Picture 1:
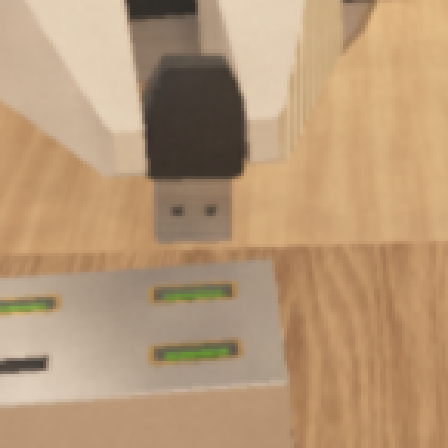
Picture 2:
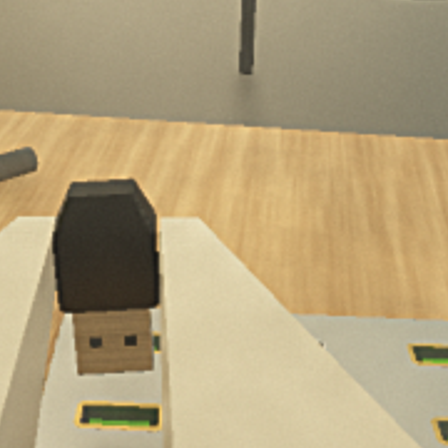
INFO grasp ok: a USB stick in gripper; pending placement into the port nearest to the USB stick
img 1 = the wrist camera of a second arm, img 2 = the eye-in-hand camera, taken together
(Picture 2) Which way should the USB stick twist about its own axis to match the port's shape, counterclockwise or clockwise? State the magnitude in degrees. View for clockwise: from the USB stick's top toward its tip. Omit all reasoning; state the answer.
clockwise, 4°
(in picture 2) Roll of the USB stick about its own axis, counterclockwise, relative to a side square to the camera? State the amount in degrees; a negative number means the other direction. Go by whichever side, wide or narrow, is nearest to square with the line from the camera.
-4
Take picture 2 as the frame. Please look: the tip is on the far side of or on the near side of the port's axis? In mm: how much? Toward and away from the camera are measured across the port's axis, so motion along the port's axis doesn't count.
0 mm
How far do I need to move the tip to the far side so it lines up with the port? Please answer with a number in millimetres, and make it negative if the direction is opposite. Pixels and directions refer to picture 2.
0
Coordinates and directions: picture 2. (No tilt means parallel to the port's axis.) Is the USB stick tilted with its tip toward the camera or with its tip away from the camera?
It's tilted 2° with its tip toward the camera.
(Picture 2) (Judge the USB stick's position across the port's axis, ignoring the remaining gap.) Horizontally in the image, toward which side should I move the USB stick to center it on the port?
The right.
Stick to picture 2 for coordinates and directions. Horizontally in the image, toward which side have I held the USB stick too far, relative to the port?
The left.
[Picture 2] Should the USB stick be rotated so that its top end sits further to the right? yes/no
yes
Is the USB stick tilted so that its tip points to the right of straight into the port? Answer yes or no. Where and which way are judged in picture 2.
yes
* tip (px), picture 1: (192, 237)
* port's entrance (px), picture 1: (193, 292)
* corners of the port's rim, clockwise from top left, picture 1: (154, 288), (231, 282), (232, 296), (154, 302)
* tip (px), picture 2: (116, 365)
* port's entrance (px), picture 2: (120, 415)
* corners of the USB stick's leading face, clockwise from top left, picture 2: (79, 360), (154, 355), (154, 371), (77, 376)
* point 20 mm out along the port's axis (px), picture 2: (120, 306)
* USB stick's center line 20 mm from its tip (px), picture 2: (106, 250)
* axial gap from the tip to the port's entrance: 10 mm
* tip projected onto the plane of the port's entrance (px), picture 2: (116, 417)
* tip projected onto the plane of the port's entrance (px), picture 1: (196, 291)
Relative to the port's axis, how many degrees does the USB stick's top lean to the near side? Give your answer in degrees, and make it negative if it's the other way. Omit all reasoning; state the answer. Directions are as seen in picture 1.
+2
